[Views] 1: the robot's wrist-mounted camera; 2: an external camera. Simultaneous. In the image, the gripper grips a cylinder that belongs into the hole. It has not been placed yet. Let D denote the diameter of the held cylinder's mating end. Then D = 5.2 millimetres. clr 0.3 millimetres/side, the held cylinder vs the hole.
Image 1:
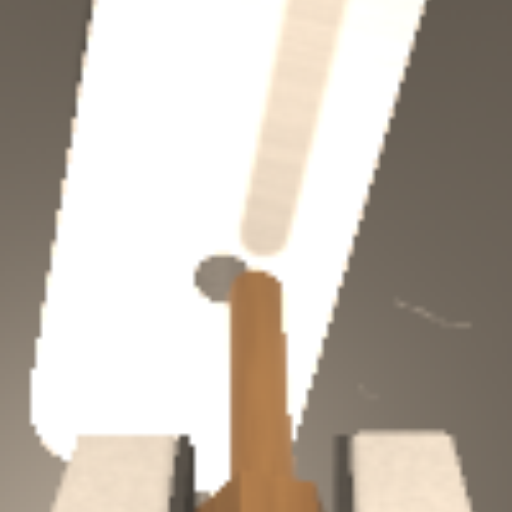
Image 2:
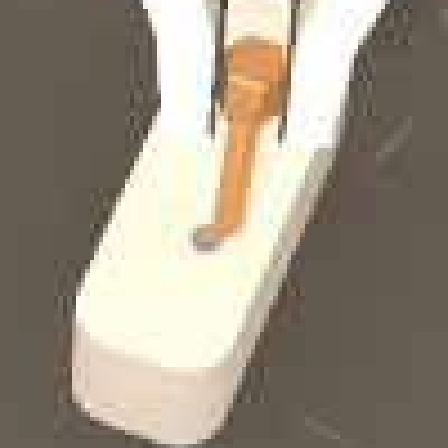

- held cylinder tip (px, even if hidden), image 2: [227, 226]
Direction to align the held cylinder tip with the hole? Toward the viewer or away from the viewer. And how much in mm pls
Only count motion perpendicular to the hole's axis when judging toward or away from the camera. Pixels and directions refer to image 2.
toward, 0.7 mm
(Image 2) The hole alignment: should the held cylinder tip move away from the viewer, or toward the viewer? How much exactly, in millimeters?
toward, 0.7 mm
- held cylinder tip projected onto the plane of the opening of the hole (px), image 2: [225, 237]
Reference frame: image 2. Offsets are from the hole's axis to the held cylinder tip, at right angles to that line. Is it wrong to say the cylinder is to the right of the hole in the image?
No
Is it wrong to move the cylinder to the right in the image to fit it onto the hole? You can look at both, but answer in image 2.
Yes
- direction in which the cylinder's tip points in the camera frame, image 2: [0.01, 0.57, 0.82]
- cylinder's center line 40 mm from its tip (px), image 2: [250, 93]
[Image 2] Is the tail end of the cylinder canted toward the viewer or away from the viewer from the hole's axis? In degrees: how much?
away, 1 deg
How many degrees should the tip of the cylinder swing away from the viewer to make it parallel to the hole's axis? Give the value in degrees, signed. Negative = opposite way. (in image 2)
+1
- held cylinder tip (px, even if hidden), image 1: [255, 290]
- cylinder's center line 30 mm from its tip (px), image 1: [261, 470]
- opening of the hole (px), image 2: [206, 239]
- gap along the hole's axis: 3.6 mm
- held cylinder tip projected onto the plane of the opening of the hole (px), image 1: [256, 272]
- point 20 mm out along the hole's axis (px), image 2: [213, 176]
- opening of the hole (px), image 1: [223, 279]
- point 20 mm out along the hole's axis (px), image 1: [215, 390]
